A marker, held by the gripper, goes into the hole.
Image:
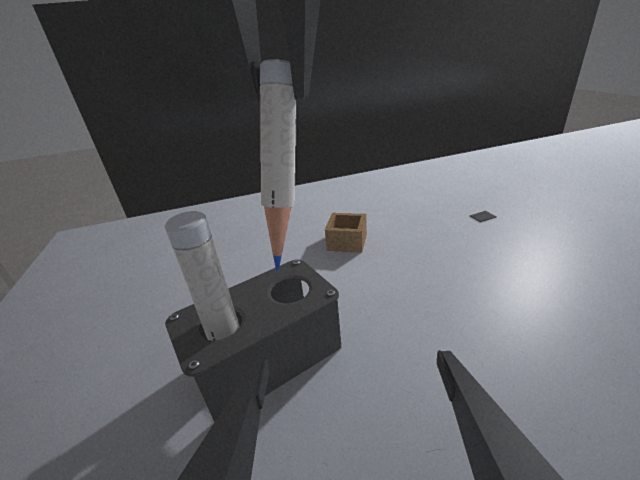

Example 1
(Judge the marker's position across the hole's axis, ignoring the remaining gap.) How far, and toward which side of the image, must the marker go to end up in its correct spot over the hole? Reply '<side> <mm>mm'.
right 5mm
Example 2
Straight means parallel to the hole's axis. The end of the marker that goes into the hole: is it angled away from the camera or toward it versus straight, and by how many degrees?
Toward the camera, 15°
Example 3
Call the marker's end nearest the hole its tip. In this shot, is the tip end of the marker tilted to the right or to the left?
It's tilted to the left.
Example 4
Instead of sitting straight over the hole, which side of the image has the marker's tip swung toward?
Left
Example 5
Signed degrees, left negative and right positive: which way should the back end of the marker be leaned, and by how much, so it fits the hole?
-10°
